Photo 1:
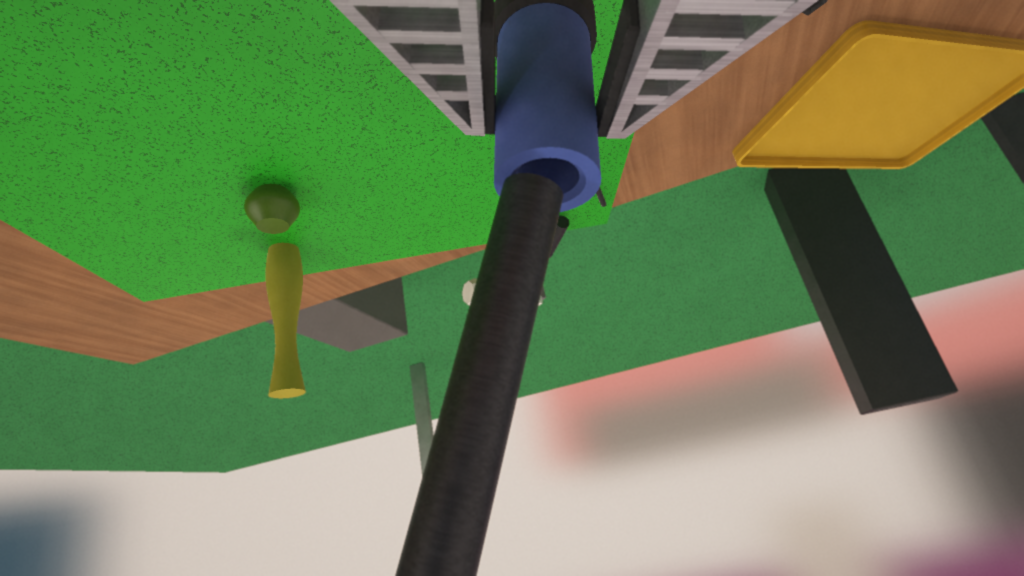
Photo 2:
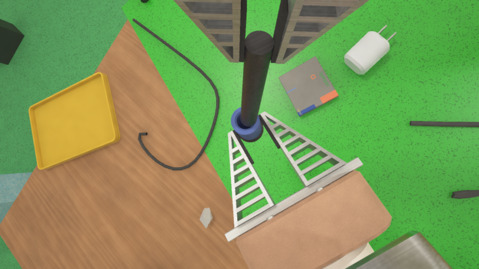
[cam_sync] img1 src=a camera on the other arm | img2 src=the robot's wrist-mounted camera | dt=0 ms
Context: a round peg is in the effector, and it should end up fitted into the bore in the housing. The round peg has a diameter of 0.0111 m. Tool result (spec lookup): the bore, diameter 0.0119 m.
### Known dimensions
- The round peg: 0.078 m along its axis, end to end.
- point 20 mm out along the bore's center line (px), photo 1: (549, 280)
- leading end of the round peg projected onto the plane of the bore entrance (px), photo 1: (533, 180)

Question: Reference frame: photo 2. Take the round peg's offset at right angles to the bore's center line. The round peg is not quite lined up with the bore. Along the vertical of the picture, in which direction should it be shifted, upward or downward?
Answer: Downward

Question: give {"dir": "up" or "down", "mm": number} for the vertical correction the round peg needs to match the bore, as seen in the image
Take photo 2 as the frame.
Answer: {"dir": "down", "mm": 0.6}

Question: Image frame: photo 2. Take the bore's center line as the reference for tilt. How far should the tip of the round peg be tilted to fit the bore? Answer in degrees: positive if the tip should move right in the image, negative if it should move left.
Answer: +8°

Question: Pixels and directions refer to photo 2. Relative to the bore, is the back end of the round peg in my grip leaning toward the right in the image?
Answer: Yes
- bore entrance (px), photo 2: (245, 120)
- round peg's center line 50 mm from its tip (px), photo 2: (254, 80)

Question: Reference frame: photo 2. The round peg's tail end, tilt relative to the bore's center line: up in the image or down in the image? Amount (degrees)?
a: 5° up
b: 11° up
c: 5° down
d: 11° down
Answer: b

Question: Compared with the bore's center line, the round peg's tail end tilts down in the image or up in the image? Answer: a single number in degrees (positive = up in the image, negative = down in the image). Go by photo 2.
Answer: 11
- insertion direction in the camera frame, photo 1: [0.01, -0.90, 0.44]
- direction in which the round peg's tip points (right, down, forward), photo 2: [-0.02, 0.31, 0.95]
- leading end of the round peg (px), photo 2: (248, 118)
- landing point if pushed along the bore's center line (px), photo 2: (248, 119)
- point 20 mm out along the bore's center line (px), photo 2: (241, 114)
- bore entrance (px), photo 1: (547, 183)
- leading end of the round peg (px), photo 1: (533, 190)

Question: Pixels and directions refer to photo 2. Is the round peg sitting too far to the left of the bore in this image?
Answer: No

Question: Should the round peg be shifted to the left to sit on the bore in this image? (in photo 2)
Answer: Yes
